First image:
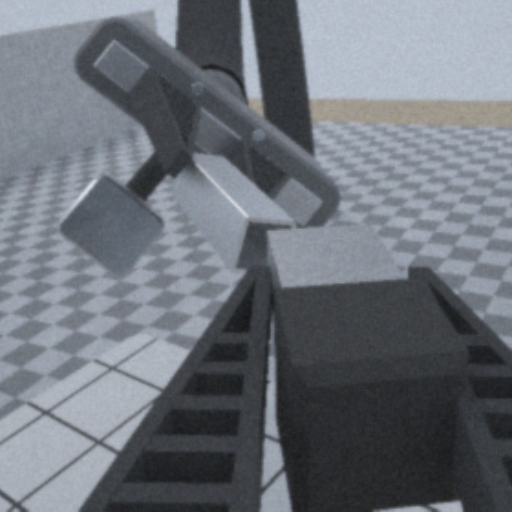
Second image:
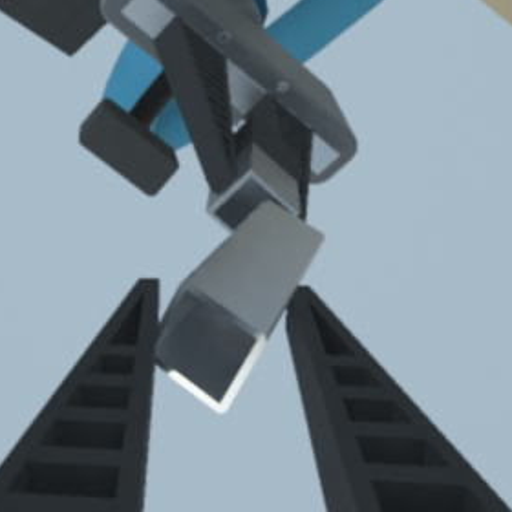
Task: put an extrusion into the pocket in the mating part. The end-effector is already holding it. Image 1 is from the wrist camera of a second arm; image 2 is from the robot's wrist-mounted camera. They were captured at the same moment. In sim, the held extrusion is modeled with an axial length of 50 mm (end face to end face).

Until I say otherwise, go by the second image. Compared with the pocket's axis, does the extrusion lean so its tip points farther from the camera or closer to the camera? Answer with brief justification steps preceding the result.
Tip at (280,244)
30 mm back along its center line: (240,296)
If it were straight, that would be at (284,333)
The difference has a component of 28.7 px closer to the camera
At about 4.91 px/mm, that's 28.7 / 4.91 = 5.8 mm
Its back end leans asin(5.8 / 30) = 11° that way, so its tip points farther from the camera
=> farther
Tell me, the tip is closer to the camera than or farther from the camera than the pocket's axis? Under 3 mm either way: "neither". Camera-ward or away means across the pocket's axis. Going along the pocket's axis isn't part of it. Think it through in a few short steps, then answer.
The second image: tip at (280,244), pocket at (252,213)
The first image: tip at (264,246), pocket at (319,274)
Let g be the gap along the axis, d the offset away from the second image's camera, and s the offset to the right in the second image
s ≈ 6.7 mm
In the second image it looks 6.4 mm out along the axis: 0.46 g + 0.89 d - 0.03 s = 6.4
In the first image it looks -10.5 mm across the axis (right is positive): 0.89 d + 0.45 s = -10.5
Solving: g = 43.7 mm, d = -15.2 mm
=> closer
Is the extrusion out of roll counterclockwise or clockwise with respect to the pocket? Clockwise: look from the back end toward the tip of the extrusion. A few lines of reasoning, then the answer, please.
Across its tip, its midline runs from (250,225) to (310,264)
Matched to the pocket, that would run from (256,218) to (304,271)
So it's rolled about 17° counterclockwise
=> counterclockwise
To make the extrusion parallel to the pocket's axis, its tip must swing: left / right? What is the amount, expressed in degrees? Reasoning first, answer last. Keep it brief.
Tip at (280,244)
30 mm back along its center line: (240,296)
If it were straight, that would be at (284,333)
The difference has a component of 43.5 px left
At about 5.74 px/mm, that's 43.5 / 5.74 = 7.6 mm
Its back end leans asin(7.6 / 30) = 15° that way, so its tip points right
=> 15° left
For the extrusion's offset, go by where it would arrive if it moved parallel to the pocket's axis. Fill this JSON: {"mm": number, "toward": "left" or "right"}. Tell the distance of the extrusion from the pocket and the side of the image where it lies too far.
{"mm": 6.7, "toward": "right"}
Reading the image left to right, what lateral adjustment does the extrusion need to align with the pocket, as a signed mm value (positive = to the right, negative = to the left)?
-6.7 mm
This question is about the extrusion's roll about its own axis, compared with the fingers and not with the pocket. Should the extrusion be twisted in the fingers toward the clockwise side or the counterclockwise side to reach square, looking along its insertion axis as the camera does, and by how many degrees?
the counterclockwise side, 25 degrees
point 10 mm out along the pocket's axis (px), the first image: (309,249)
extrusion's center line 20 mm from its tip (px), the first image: (234,214)
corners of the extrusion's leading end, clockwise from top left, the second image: (265,197), (327,235), (294,292), (235,253)
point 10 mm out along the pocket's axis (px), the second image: (252,230)
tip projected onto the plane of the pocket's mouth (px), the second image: (276,164)
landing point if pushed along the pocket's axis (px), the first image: (288,352)
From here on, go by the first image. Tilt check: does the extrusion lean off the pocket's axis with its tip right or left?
right
